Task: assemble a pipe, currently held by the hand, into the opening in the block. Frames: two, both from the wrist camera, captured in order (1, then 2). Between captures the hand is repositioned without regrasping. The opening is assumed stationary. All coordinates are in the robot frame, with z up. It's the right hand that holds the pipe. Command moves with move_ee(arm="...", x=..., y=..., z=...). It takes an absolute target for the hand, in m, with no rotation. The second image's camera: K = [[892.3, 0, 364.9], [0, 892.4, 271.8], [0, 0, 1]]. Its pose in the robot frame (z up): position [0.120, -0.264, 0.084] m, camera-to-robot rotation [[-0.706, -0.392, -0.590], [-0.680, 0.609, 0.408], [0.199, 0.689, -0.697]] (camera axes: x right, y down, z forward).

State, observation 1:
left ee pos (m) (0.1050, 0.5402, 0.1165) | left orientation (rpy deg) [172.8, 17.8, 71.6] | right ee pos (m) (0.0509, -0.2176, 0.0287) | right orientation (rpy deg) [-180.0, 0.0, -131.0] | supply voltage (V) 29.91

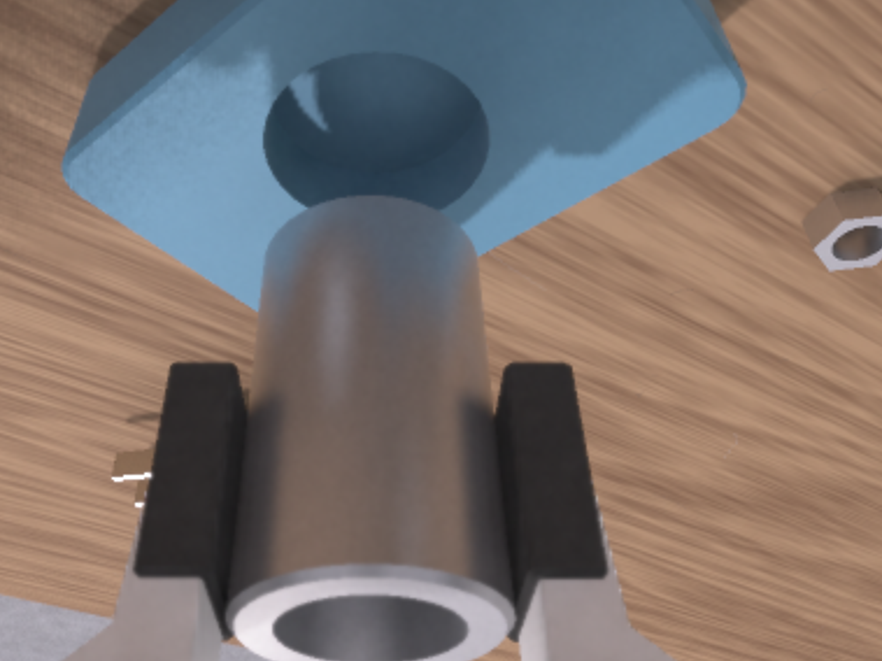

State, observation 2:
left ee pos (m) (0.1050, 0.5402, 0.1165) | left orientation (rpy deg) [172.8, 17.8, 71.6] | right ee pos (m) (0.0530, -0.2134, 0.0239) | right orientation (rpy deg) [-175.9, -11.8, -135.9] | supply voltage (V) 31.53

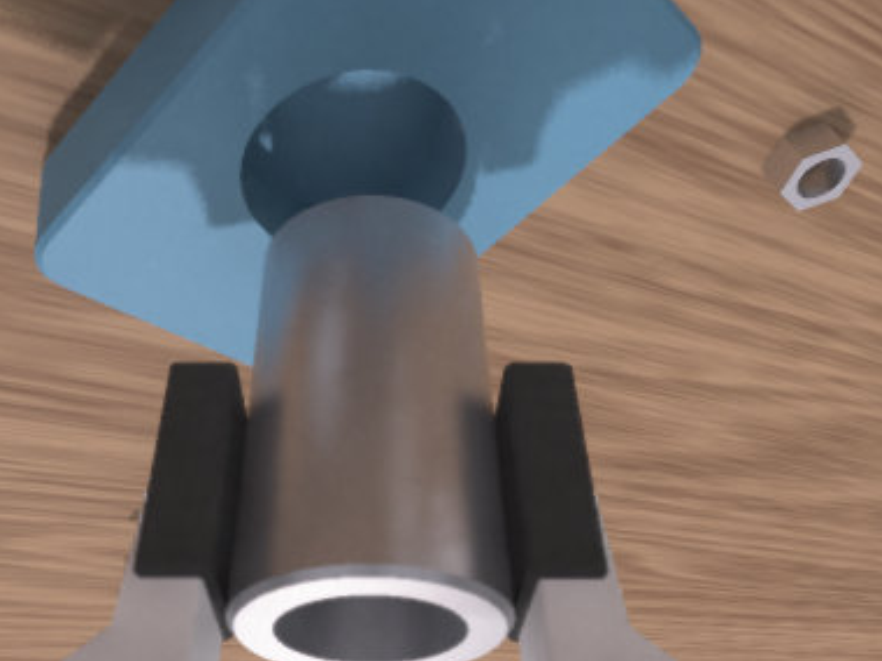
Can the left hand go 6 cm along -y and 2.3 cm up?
move_ee(arm="left", x=0.1050, y=0.4802, z=0.1395)
